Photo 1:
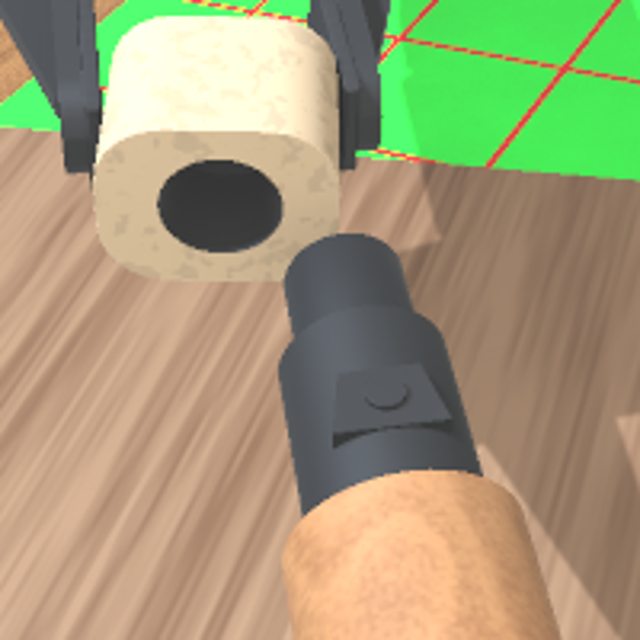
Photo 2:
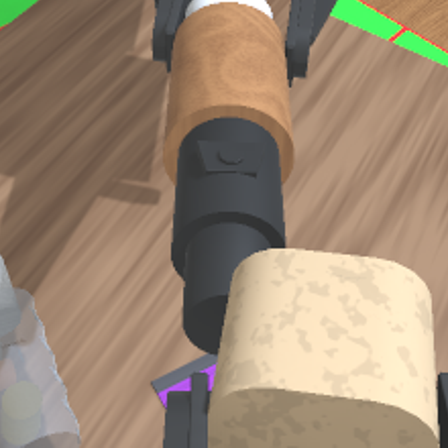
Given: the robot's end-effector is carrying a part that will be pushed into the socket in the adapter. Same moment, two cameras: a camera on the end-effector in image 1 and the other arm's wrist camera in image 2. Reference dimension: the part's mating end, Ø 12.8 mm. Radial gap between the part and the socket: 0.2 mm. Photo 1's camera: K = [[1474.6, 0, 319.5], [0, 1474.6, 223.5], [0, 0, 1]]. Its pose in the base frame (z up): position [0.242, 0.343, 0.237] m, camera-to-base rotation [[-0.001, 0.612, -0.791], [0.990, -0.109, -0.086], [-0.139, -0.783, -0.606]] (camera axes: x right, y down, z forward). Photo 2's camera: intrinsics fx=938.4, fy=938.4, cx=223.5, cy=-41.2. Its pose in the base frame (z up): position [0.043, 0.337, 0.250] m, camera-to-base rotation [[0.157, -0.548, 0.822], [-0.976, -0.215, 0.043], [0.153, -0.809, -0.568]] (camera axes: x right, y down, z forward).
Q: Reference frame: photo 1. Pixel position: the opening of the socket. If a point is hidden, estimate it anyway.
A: (220, 207)
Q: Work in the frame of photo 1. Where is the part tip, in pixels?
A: (342, 274)
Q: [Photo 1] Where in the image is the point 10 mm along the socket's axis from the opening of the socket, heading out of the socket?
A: (216, 275)
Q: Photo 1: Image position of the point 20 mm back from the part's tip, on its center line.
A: (375, 419)
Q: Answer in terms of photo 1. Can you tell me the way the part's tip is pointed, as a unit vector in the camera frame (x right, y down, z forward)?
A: [-0.15, -0.68, 0.72]
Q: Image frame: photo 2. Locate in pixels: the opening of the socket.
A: (326, 310)
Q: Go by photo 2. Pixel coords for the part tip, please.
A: (228, 326)
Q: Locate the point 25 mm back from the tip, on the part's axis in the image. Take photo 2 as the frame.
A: (228, 197)
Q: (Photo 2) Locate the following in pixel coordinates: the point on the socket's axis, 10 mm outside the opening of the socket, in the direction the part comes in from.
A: (330, 251)
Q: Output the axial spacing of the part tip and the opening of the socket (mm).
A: 2
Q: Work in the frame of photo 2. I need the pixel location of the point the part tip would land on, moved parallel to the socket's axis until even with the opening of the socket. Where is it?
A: (226, 337)
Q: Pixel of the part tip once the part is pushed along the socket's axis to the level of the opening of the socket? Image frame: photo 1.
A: (341, 262)
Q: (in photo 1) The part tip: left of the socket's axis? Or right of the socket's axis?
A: right
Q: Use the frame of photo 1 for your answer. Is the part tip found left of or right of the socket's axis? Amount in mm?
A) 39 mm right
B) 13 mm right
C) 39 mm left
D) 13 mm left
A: B
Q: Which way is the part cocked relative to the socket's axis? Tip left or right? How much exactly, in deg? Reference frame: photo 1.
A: 8° left
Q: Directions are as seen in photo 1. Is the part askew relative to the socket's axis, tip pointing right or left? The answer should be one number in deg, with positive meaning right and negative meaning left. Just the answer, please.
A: -8
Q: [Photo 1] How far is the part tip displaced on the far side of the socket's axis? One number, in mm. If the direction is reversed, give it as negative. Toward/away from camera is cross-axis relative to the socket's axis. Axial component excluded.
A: 8
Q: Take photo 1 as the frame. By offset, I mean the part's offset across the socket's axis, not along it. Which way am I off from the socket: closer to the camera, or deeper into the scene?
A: Deeper into the scene.
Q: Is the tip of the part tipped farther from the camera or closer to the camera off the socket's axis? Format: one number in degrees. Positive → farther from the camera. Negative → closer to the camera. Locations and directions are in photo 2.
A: -1
